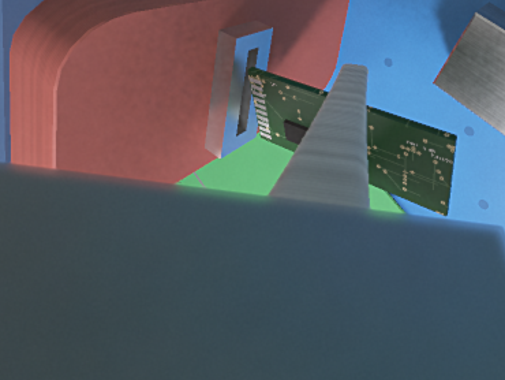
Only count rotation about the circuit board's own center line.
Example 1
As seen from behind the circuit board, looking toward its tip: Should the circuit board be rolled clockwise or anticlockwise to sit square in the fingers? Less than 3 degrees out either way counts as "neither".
clockwise
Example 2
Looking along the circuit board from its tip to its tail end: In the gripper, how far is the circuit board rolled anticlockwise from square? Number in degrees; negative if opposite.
-17
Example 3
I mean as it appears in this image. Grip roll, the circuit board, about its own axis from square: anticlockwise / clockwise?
anticlockwise
